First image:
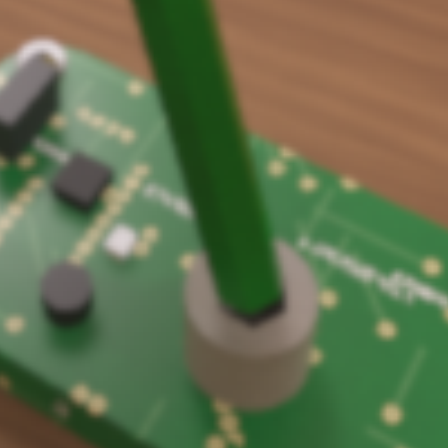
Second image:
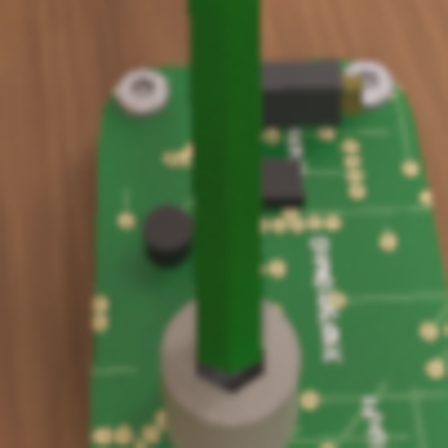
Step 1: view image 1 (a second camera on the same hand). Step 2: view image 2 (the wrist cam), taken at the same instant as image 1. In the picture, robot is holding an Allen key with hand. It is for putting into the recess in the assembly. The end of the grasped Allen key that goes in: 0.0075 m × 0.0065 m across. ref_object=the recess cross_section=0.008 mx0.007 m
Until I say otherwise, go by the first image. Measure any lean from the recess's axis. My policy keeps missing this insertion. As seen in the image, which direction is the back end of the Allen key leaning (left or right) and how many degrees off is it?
Left, 14 degrees
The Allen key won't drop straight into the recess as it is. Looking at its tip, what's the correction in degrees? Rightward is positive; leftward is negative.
-14°
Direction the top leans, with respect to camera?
Away from the camera.
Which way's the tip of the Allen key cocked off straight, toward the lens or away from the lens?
Toward
